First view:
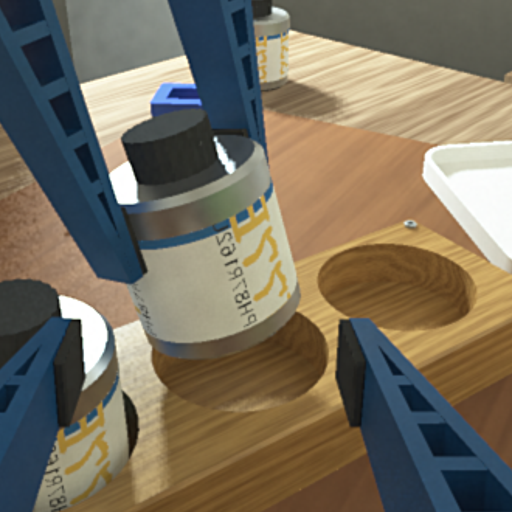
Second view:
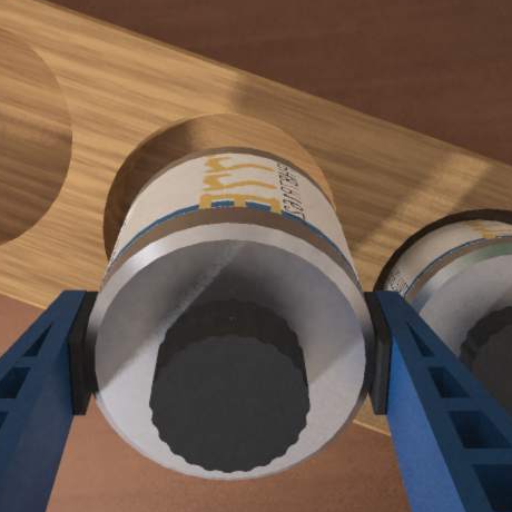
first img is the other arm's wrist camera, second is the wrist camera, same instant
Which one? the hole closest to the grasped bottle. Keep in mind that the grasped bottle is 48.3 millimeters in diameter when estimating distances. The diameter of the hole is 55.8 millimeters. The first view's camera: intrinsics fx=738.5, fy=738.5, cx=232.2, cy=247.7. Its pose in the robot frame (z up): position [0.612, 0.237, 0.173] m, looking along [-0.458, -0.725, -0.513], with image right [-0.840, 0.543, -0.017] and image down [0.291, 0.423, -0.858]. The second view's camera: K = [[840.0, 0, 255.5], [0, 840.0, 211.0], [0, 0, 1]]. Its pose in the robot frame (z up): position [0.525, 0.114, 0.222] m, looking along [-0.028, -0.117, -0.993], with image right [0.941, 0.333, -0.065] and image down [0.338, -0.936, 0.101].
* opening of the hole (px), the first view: (239, 349)
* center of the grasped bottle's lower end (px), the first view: (224, 314)
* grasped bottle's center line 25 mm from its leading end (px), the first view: (201, 242)
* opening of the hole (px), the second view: (219, 231)
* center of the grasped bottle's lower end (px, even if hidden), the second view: (232, 250)
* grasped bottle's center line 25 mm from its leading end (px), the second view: (231, 300)
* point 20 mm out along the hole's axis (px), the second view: (209, 242)
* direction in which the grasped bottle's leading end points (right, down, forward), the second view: [-0.02, -0.34, 0.94]
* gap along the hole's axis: 1.49 cm
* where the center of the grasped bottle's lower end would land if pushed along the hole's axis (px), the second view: (238, 241)
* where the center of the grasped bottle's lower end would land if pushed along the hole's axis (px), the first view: (225, 353)
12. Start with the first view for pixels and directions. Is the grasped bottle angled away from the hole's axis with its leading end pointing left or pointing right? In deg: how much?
right, 14°
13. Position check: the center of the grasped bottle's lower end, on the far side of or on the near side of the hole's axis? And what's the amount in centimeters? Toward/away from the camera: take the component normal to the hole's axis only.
near side, 0.20 cm
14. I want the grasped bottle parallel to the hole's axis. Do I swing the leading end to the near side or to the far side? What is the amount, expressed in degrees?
far side, 5°
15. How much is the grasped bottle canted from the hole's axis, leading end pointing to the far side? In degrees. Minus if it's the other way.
-5
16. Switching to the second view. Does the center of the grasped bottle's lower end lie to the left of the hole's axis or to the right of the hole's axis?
right
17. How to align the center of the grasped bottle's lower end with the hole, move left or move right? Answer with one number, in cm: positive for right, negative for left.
-0.45
